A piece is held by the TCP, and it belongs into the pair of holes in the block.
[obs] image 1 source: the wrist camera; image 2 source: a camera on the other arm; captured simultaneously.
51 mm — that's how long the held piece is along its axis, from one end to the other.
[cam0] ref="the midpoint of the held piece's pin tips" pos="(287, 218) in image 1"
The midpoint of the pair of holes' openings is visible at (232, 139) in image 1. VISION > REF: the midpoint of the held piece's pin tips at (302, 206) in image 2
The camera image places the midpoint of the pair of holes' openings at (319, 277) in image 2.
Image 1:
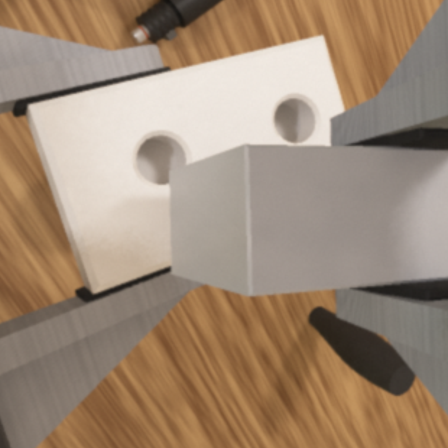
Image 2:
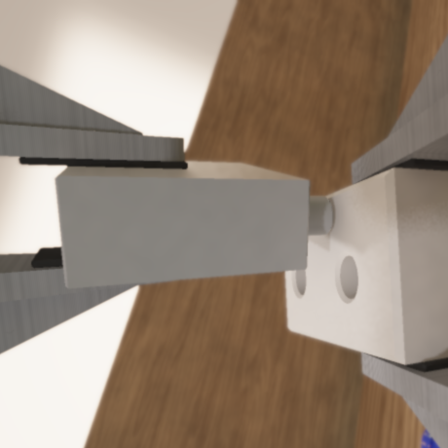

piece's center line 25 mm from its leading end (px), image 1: (343, 216)
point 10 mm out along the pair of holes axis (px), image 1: (249, 133)
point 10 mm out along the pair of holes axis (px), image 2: (280, 280)
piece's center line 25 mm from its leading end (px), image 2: (201, 207)
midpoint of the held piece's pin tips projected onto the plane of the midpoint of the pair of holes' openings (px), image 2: (307, 206)
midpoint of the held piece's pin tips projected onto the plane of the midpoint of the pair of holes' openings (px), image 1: (285, 218)

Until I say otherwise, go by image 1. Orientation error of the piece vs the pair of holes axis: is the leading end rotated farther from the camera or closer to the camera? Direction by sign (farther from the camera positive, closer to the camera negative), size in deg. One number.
0

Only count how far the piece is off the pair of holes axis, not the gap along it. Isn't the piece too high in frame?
No

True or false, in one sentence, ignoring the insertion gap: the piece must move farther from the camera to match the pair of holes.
False, it must not move farther from the camera.

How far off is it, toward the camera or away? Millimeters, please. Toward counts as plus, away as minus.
-9 mm

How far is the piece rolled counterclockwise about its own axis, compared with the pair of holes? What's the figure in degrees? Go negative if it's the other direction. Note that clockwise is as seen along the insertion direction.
-17

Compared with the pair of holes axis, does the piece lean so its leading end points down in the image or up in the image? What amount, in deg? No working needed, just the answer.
1 deg down

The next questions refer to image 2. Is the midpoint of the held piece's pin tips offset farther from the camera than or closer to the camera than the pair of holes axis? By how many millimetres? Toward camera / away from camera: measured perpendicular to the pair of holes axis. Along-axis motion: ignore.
7 mm farther

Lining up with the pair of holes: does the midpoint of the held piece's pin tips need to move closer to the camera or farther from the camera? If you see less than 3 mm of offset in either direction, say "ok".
closer
